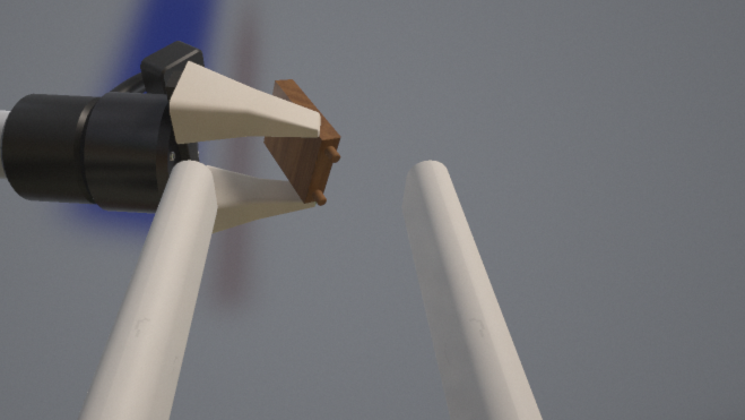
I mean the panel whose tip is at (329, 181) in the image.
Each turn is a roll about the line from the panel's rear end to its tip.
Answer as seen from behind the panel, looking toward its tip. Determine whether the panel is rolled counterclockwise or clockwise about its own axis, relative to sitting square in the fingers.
Counterclockwise
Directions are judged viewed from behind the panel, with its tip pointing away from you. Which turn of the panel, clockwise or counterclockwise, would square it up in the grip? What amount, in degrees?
Clockwise, 11 degrees
